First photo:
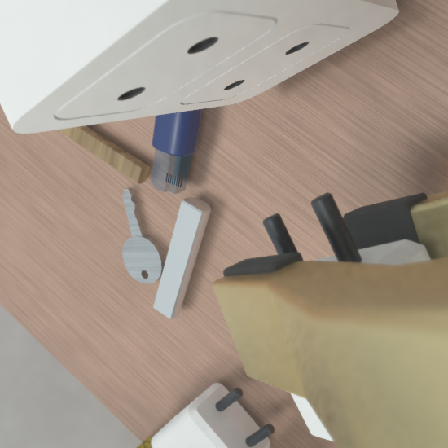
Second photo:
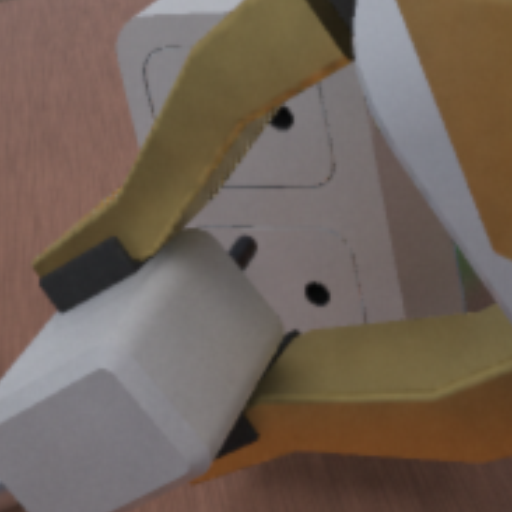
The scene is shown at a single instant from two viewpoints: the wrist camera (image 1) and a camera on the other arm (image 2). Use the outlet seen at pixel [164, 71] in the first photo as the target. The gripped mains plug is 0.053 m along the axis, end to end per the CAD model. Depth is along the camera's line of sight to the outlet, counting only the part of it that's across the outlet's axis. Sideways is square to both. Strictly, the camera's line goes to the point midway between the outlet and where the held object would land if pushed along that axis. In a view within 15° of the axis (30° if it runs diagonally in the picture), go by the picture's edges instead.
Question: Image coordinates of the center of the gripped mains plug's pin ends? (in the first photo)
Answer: (293, 207)

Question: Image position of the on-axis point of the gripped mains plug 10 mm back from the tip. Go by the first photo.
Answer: (313, 249)

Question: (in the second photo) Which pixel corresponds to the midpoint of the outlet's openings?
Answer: (238, 117)

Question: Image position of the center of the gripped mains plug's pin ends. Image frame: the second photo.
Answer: (210, 265)

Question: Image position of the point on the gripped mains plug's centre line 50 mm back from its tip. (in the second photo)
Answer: (88, 441)

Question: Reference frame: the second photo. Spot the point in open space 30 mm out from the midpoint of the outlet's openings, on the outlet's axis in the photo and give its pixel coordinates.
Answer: (167, 187)

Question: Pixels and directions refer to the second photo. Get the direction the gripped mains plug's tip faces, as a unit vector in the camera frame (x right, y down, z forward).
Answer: [0.23, -0.38, 0.90]

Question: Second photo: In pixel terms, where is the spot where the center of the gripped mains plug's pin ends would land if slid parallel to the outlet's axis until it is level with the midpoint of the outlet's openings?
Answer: (283, 182)

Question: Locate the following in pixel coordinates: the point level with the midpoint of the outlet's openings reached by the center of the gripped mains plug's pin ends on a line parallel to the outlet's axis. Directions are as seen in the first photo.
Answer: (234, 52)

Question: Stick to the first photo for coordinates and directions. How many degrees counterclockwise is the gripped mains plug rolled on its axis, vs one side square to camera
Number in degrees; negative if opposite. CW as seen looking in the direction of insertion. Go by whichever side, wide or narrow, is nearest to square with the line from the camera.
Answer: -35.2

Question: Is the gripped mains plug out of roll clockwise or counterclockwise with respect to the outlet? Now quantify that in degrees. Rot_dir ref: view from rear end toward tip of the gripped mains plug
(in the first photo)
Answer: counterclockwise, 27.1°

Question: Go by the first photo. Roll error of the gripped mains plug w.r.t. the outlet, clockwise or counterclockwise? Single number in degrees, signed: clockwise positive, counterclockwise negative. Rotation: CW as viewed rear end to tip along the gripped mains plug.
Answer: -27.1

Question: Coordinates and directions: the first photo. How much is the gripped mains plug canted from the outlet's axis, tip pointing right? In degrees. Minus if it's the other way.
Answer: -4.7

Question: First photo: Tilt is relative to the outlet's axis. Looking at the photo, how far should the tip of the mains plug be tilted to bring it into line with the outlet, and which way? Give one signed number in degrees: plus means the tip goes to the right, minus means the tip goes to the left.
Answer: 4.7°

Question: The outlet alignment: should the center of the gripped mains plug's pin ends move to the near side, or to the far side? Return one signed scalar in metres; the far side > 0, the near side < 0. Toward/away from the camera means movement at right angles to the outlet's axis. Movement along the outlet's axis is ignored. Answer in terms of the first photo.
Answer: -0.0088

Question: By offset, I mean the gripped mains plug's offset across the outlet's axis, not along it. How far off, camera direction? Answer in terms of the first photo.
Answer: 8.8 mm too far from the camera.

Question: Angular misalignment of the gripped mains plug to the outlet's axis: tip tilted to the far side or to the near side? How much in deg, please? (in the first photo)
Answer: far side, 0.5°

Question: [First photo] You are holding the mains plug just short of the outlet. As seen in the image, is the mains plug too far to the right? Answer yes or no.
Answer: Yes

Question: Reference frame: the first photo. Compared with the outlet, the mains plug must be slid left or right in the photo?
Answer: Left

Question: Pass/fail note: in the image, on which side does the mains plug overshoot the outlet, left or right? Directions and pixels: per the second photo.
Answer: Right

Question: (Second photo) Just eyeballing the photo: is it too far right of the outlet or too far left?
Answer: It's too far right.
